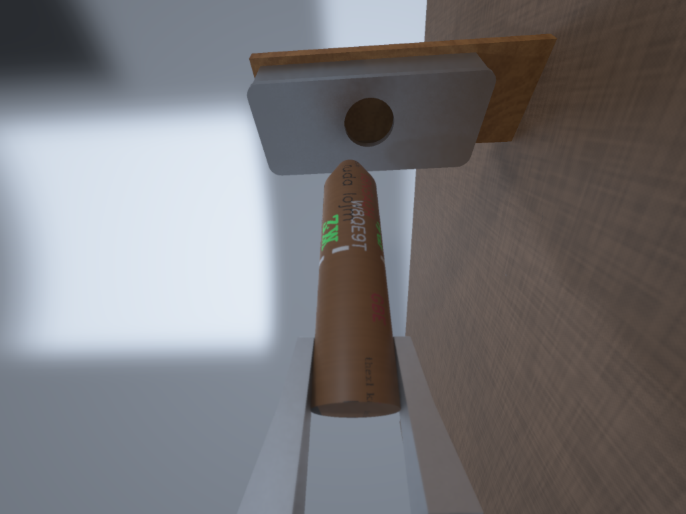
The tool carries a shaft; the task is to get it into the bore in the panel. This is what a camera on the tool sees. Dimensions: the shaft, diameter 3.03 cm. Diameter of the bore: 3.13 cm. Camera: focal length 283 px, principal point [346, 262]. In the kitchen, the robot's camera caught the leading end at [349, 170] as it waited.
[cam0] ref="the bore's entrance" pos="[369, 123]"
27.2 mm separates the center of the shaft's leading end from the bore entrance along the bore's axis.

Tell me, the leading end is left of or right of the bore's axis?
Left
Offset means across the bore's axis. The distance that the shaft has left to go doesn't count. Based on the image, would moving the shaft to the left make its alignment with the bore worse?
Yes
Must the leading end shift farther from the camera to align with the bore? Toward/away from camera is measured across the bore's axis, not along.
No
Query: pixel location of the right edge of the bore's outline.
[394, 121]
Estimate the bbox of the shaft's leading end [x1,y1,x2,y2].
[337, 159, 362, 181]
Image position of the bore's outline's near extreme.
[368, 97]
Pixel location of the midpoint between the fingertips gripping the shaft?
[353, 341]
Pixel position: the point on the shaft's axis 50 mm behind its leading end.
[351, 230]
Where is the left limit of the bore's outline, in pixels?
[344, 126]
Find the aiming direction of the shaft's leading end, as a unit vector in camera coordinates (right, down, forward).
[-0.01, -0.80, 0.60]
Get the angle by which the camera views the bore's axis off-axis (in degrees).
28°
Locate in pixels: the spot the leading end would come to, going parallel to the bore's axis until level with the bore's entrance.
[349, 146]
